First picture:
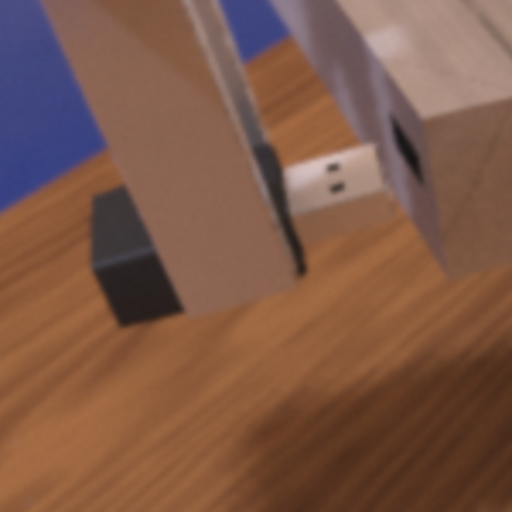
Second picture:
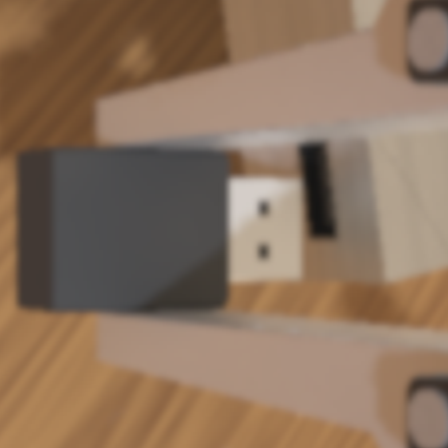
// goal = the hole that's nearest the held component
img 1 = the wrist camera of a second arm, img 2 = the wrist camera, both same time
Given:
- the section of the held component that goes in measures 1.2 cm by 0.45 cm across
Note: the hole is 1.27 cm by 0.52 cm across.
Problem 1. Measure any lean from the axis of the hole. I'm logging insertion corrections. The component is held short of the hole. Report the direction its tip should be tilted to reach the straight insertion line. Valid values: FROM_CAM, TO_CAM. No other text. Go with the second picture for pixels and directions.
FROM_CAM
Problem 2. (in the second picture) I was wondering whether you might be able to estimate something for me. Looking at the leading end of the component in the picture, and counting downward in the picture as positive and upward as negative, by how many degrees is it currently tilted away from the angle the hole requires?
+10°
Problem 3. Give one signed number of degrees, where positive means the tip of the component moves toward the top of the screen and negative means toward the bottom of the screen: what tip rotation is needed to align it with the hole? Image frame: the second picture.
10
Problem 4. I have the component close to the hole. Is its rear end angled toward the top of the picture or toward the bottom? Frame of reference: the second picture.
Top
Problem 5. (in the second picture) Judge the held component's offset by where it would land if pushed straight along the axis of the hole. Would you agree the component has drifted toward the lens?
No
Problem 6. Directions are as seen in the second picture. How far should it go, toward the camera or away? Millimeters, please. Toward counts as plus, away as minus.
+1.5 mm
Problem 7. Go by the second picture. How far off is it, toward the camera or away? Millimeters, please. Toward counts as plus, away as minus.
-1.5 mm
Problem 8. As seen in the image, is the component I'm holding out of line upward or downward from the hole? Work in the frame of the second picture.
downward
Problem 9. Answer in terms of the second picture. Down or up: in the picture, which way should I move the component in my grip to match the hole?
up
